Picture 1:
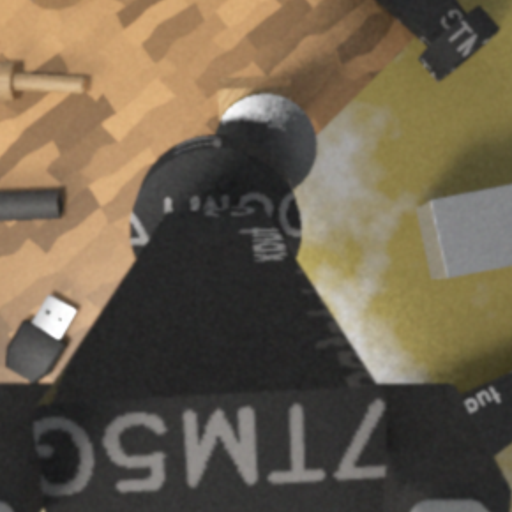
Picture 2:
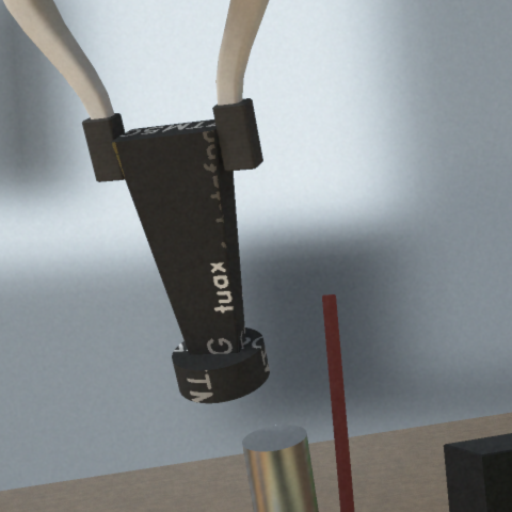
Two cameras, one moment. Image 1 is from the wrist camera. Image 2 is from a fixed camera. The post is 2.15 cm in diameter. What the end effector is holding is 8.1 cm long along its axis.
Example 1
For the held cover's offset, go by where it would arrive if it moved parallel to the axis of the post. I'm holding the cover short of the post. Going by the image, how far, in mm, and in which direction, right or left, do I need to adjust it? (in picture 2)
13 mm, right

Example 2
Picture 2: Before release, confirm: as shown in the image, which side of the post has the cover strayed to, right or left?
Left

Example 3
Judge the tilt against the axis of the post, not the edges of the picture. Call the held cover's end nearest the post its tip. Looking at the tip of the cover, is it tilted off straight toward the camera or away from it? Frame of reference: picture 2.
Away

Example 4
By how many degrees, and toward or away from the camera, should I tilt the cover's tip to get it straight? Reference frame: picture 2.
9 degrees, toward the camera.

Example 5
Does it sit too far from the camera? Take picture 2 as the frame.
No.

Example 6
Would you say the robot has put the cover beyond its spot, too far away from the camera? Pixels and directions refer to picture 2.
No

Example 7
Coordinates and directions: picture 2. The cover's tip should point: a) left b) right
a

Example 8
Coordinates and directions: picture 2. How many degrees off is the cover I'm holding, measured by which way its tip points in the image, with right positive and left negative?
2°

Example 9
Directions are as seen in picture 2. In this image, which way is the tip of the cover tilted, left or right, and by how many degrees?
Right, 2 degrees
